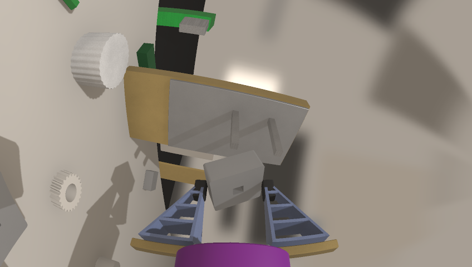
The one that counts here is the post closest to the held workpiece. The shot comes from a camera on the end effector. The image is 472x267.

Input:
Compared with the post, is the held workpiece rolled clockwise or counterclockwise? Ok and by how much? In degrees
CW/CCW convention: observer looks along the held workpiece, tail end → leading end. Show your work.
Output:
Across its leading end, its midline runs from (206, 180) to (253, 166)
Matched to the post, that would run from (206, 176) to (252, 170)
So it's rolled about 14° counterclockwise
Answer: Counterclockwise, 14°
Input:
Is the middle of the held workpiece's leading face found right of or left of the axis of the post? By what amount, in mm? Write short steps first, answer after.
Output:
Leading end at (230, 173), post at (234, 146)
Gap along the axis ≈ 30.7 mm
Pushed straight on, it lands at (231, 147)
Its miss has a component of 2.9 px left
Scale that way ≈ 1.13 px/mm
Offset = 2.9 / 1.13 = 2.6 mm
Answer: Left, 2.6 mm
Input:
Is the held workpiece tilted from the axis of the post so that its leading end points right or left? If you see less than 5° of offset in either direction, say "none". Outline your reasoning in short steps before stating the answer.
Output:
Leading end at (230, 173)
10 mm back along its center line: (234, 183)
If it were straight, that would be at (229, 184)
The difference has a component of 5.0 px right
At about 1.36 px/mm, that's 5.0 / 1.36 = 3.7 mm
Its tail end leans asin(3.7 / 10) = 22° that way, so its leading end points left
Answer: Left
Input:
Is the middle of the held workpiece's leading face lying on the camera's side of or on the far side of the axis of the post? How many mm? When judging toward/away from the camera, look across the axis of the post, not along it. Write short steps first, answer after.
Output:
Leading end at (230, 173), post at (234, 146)
Gap along the axis ≈ 30.7 mm
Pushed straight on, it lands at (231, 147)
Its miss has a component of 1.2 px away from the camera
Scale that way ≈ 0.84 px/mm
Offset = 1.2 / 0.84 = 1.4 mm
Answer: Far side, 1.4 mm
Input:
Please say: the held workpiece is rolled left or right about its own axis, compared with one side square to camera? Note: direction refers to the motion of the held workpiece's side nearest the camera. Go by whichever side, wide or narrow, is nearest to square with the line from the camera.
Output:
Right
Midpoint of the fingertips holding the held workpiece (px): (234, 183)
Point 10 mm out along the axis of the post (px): (234, 154)
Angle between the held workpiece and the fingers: 22°
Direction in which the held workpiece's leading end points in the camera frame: [-0.36, -0.58, 0.73]
